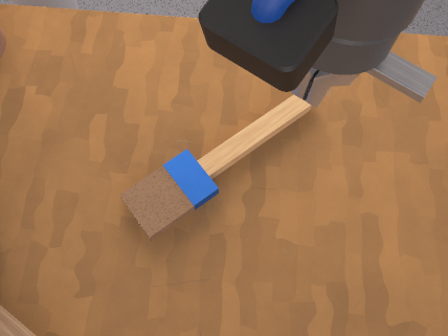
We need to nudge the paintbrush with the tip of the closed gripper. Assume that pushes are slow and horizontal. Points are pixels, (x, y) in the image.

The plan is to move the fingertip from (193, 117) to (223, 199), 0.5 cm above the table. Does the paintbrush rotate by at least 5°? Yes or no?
Yes
